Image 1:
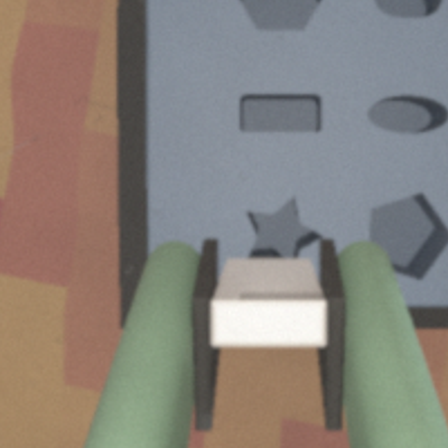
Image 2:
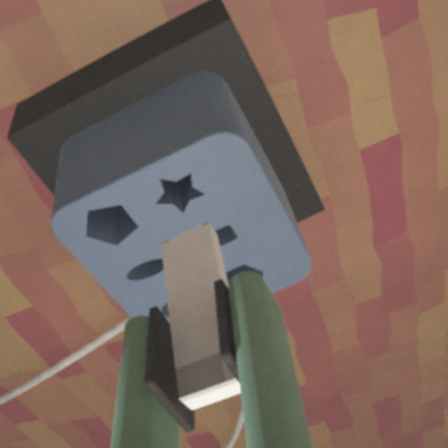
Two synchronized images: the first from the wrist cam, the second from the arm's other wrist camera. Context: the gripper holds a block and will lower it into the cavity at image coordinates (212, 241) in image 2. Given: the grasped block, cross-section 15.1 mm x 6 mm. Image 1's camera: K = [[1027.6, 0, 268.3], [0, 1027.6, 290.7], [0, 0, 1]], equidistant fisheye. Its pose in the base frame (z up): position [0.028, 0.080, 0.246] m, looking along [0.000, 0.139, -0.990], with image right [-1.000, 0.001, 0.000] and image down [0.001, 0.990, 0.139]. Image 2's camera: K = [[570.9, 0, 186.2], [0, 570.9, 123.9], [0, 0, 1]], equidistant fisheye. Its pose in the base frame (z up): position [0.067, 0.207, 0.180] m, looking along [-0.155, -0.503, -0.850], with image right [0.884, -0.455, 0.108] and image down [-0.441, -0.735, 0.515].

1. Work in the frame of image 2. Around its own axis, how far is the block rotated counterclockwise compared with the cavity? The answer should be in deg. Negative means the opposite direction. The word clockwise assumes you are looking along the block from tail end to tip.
0
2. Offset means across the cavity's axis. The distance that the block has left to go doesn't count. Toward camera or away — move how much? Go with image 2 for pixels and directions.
29.3 mm away from the camera.
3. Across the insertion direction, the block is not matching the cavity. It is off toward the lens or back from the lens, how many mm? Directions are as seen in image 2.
Toward the lens, 29.3 mm.
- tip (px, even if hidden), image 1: (268, 274)
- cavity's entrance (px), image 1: (280, 113)
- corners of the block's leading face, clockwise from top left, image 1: (229, 260), (308, 260), (308, 288), (229, 288)
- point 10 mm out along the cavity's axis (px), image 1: (281, 111)
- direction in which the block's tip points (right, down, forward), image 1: [0.00, -0.14, 0.99]
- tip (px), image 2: (188, 237)
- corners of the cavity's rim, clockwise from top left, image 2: (186, 243), (229, 224), (238, 238), (196, 257)
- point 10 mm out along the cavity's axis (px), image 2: (216, 260)
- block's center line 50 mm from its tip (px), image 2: (213, 385)
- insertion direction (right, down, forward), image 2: [-0.11, -0.52, 0.85]
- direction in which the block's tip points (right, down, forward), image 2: [-0.11, -0.52, 0.85]
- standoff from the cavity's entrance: 27.3 mm
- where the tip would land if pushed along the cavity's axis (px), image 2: (179, 180)
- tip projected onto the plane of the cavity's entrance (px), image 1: (268, 258)
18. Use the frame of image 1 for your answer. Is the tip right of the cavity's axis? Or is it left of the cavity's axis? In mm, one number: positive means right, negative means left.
-2.5
